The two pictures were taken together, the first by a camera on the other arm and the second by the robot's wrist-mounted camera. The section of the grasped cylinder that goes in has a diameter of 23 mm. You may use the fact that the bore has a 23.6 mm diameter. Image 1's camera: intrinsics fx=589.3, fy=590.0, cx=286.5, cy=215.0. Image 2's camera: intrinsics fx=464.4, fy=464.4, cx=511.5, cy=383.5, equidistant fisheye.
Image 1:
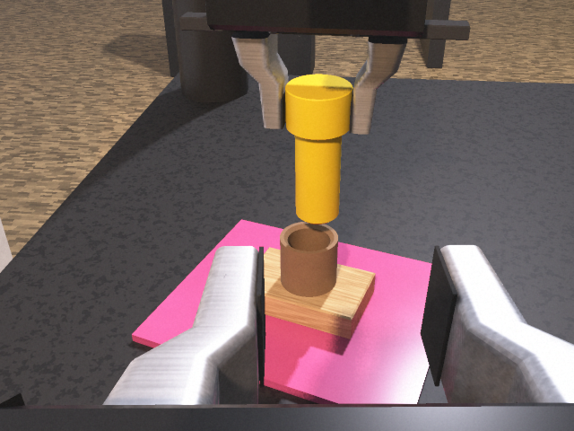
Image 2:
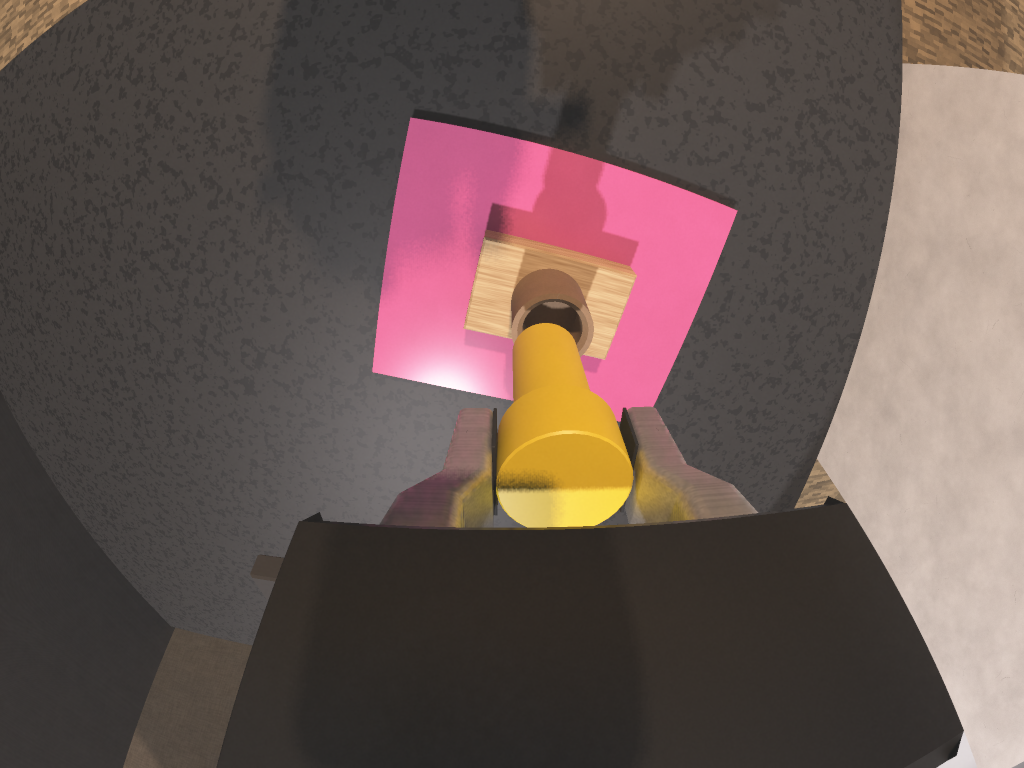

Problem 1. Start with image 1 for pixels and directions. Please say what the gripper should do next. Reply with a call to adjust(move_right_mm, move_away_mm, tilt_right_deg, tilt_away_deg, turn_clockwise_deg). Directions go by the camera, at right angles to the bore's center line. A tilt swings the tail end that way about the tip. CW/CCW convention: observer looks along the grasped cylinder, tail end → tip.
adjust(-4.3, 0.3, 0, 3, 0)
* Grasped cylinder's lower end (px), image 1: (317, 214)
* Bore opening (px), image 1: (308, 236)
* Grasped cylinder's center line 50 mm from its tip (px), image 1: (318, 129)
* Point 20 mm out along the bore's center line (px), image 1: (309, 205)
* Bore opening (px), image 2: (553, 331)
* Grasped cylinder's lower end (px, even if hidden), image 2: (544, 350)
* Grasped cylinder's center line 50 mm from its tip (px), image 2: (557, 432)
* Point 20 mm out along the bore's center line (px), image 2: (557, 357)
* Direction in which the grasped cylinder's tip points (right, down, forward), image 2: [-0.01, -0.49, 0.87]
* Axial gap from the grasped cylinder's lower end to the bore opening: 14.7 mm
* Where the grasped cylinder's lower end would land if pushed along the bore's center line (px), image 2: (541, 332)
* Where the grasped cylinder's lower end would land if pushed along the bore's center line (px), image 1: (316, 237)
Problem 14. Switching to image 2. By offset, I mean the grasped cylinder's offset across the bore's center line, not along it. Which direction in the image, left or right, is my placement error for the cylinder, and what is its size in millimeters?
Left, 4.3 mm
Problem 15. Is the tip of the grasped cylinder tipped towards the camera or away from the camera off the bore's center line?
Away
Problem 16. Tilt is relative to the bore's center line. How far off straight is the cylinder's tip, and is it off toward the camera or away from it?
3°, away from the camera
